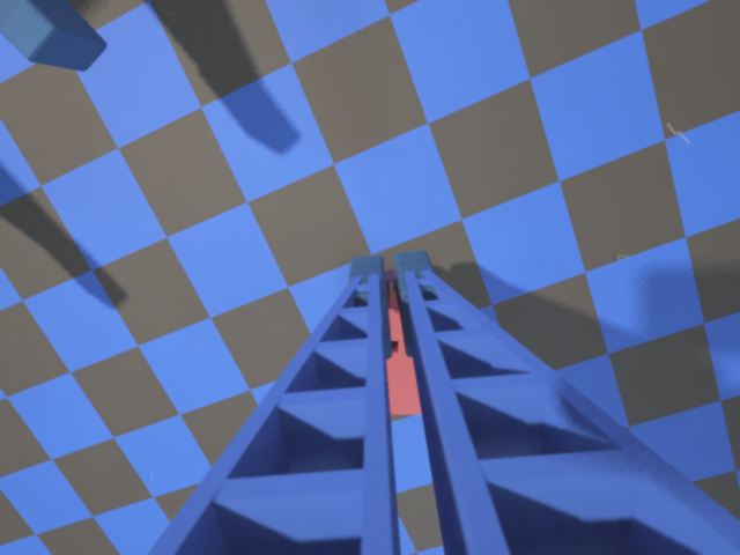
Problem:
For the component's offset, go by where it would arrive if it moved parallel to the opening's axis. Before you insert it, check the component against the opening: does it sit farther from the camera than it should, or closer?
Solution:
Closer
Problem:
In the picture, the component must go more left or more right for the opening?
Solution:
More right
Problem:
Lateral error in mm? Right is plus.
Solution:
-2.3 mm
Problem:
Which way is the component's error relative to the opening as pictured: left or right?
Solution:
Left
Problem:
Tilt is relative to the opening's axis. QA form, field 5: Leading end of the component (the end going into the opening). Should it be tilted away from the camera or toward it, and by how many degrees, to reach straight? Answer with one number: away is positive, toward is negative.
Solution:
-2.5°
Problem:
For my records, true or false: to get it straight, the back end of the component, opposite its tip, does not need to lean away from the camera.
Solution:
False
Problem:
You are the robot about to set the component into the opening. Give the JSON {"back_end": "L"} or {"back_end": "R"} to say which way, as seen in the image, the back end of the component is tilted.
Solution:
{"back_end": "R"}
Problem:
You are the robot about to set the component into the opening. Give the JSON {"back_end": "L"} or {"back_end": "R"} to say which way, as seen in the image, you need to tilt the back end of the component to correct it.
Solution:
{"back_end": "L"}
